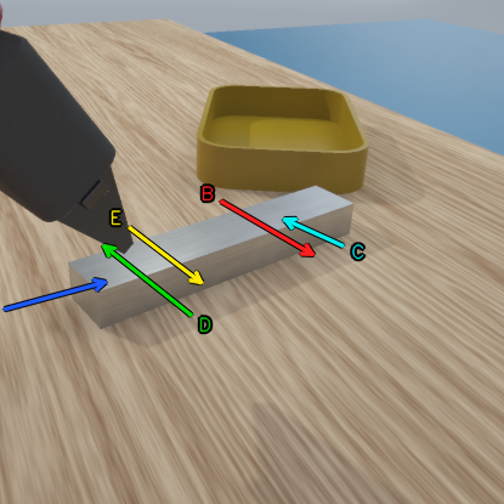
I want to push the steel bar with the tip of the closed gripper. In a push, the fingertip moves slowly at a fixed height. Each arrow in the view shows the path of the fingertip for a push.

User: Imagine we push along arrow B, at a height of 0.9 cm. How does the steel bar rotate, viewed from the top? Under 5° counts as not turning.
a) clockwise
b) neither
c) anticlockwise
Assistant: a
